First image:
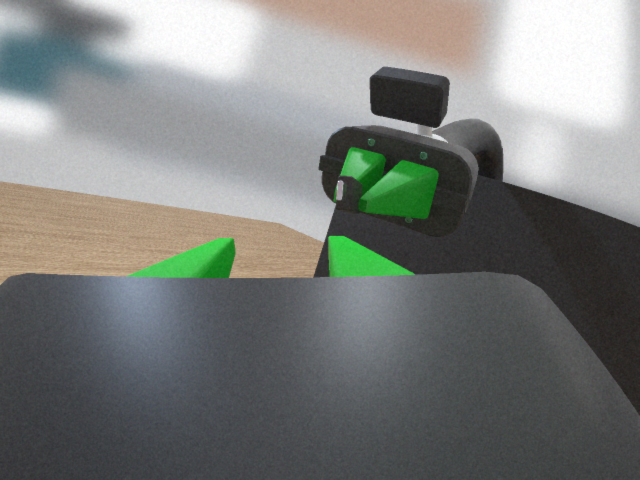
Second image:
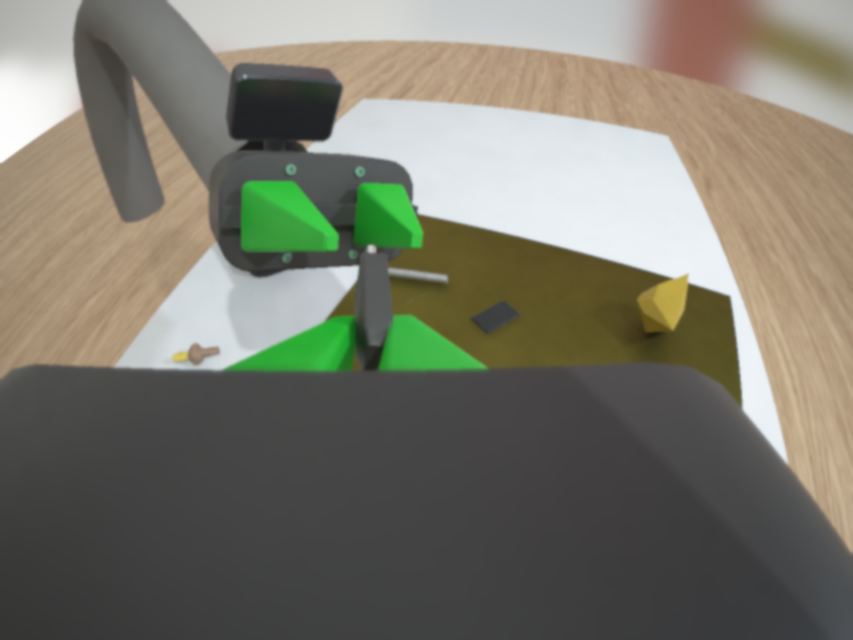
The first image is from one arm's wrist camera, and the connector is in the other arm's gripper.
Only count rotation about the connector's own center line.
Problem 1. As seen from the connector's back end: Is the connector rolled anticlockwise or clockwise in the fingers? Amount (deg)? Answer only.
Clockwise, 13°

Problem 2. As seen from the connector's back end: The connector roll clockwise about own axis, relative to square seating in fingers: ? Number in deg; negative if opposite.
+13

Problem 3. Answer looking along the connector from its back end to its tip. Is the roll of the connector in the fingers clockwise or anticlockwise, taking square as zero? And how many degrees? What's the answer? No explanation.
Clockwise, 13°

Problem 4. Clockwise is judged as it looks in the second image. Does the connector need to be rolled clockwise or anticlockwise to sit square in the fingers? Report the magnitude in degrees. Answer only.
Anticlockwise, 13°
